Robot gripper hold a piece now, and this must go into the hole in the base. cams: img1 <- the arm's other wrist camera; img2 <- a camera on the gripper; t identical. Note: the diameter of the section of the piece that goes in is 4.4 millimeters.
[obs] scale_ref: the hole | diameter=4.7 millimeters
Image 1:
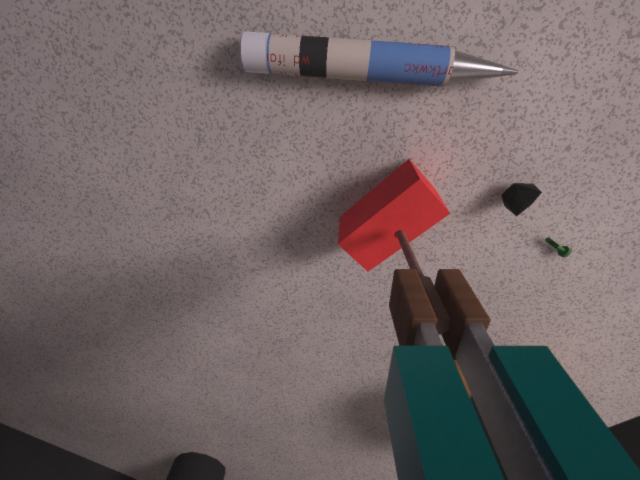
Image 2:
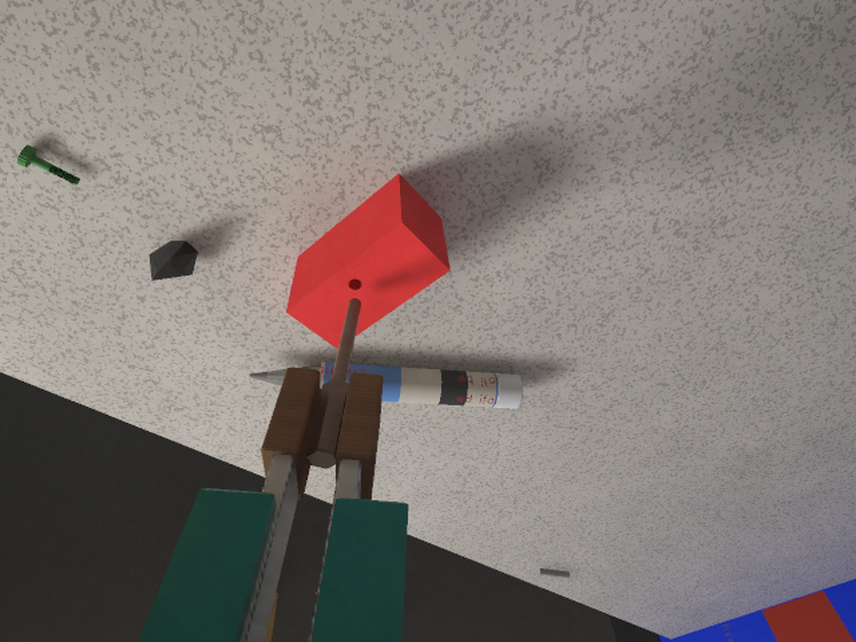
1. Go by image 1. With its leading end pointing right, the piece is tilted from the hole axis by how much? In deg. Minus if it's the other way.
-4

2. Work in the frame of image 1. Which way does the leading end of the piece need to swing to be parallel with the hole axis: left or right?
right

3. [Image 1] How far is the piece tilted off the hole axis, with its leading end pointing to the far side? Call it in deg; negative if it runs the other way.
-3

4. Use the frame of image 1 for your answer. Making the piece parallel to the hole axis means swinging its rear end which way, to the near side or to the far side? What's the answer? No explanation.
near side

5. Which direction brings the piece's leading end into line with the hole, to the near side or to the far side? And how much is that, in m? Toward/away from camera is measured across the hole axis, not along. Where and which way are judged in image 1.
far side, 0.0037 m

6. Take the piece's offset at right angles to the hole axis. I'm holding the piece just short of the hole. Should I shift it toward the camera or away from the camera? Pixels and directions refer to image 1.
I should shift it away from the camera.
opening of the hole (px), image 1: [398, 234]
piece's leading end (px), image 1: [400, 233]
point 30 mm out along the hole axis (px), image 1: [406, 267]
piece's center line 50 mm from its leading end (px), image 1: [428, 300]
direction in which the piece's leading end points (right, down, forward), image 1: [0.00, -0.53, 0.85]
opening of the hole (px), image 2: [355, 284]
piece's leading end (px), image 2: [355, 303]
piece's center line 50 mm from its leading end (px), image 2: [331, 417]
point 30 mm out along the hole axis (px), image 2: [351, 344]
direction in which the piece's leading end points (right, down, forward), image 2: [0.02, -0.63, 0.77]
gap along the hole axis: 0.0056 m
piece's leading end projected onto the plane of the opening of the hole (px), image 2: [355, 293]
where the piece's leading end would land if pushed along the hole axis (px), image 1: [399, 228]
